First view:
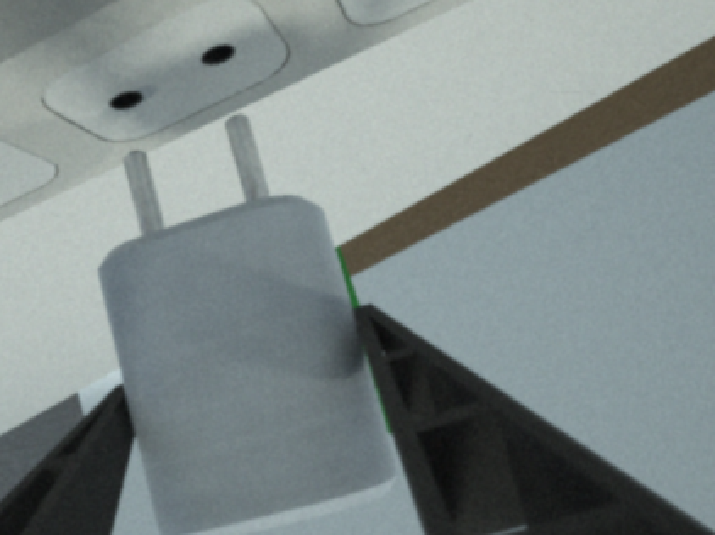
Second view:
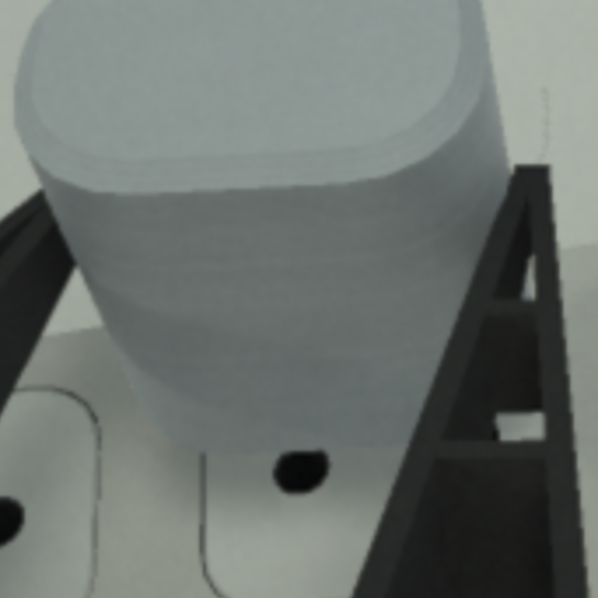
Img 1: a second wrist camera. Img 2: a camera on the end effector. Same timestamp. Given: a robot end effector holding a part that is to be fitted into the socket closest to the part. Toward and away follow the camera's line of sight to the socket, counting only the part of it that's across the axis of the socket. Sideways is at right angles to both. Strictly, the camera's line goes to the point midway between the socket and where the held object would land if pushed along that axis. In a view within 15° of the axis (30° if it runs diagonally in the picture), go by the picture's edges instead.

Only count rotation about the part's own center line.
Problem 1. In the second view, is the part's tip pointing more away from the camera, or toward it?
Away
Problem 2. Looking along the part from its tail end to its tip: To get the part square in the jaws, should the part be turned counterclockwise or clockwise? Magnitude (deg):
4° clockwise
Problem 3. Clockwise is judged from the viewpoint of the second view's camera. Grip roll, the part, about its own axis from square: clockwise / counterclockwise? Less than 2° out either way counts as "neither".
Counterclockwise
